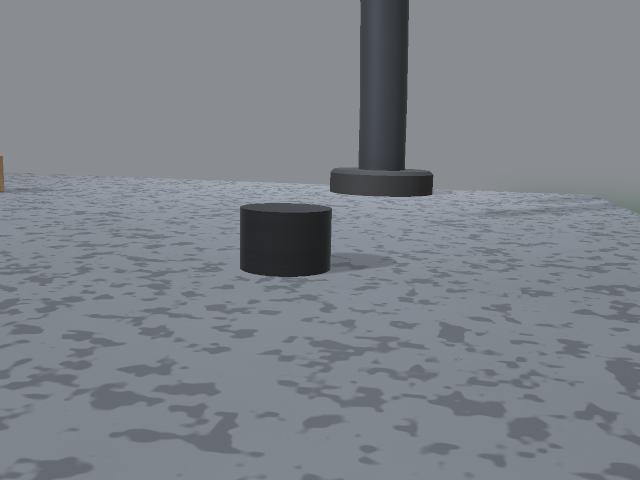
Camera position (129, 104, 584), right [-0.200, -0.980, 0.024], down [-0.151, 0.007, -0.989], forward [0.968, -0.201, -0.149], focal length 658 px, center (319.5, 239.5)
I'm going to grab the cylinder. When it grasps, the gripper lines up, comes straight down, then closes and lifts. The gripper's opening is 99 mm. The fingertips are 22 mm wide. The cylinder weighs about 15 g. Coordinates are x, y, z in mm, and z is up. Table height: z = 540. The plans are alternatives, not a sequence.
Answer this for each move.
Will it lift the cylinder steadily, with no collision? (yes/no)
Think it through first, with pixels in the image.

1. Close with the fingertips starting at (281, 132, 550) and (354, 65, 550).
Open fingertips: (58, 286) and (299, 236)
Their height above the table: 10 mm
Way in: a finger hits the cylinder at (326, 209).
Answer: no

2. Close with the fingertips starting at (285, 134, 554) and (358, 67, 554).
Open fingertips: (48, 266) and (290, 224)
Their height above the table: 14 mm
Way in: a finger hits the cylinder at (315, 208).
Answer: no
